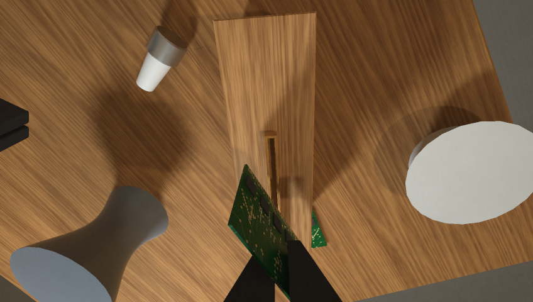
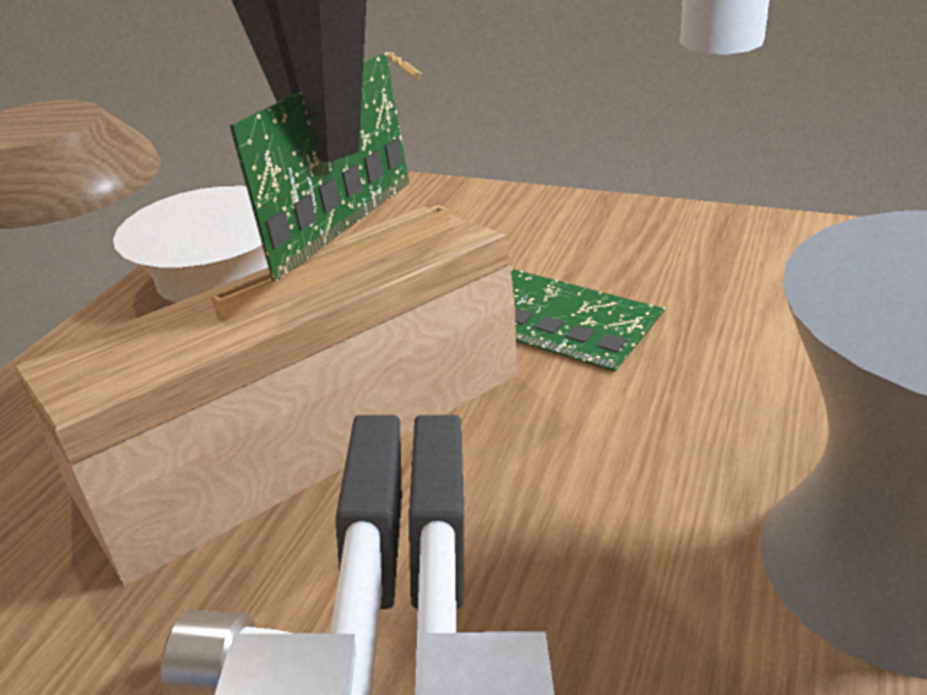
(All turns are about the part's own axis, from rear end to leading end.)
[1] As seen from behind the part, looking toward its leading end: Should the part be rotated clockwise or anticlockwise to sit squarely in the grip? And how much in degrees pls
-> 26° clockwise

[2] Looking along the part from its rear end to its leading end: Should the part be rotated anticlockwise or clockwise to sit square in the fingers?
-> clockwise
